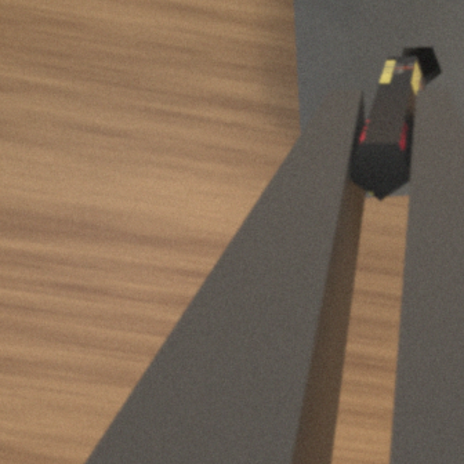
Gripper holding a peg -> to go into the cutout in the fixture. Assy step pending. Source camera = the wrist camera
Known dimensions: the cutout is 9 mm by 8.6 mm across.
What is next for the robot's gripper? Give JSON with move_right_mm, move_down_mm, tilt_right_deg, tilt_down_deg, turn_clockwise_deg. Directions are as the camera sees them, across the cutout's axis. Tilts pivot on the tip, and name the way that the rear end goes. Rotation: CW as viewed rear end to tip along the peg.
{"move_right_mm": 3.5, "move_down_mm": 1.6, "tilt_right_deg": 4, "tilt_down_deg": -8, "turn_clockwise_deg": -2}
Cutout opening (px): (419, 66)
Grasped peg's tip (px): (402, 76)
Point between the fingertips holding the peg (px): (391, 131)
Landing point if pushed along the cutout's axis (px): (401, 58)
